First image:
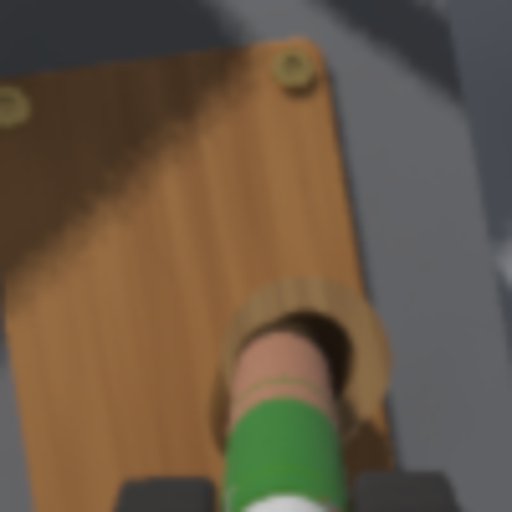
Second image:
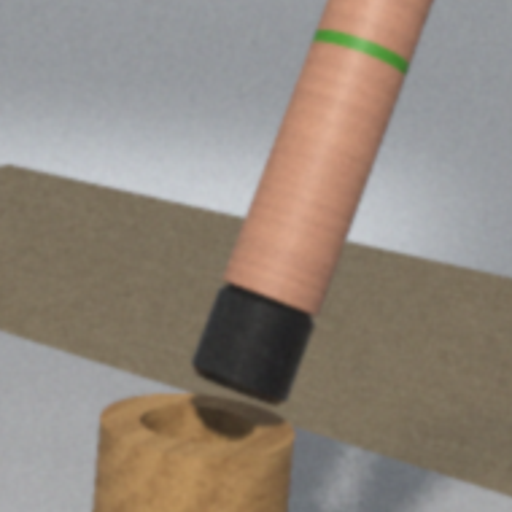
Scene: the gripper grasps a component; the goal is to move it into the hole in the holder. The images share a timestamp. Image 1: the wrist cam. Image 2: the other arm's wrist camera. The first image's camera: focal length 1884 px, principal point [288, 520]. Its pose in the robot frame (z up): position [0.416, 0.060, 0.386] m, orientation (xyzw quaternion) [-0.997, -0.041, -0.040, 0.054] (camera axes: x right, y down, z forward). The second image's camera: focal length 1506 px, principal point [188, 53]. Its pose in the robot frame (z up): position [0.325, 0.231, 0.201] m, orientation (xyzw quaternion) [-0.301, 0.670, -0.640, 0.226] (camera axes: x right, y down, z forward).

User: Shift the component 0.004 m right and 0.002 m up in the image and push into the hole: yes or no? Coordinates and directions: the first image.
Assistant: No. Swing the component's top 4° right and 21° up in the image, pivoting on its leading end. Then make that move, and slide it straight in.
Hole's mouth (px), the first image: [306, 358]
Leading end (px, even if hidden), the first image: [281, 364]
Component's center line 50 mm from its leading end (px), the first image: [283, 452]
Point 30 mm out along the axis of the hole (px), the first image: [331, 308]
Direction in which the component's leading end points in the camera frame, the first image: [-0.01, -0.26, 0.97]
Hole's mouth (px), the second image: [197, 423]
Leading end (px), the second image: [235, 390]
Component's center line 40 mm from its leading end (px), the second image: [358, 60]
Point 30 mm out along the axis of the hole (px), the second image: [220, 160]
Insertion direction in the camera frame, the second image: [-0.08, 0.99, 0.08]
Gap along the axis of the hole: 0.005 m
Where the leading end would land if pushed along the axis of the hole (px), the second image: [232, 429]
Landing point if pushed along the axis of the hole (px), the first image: [278, 370]
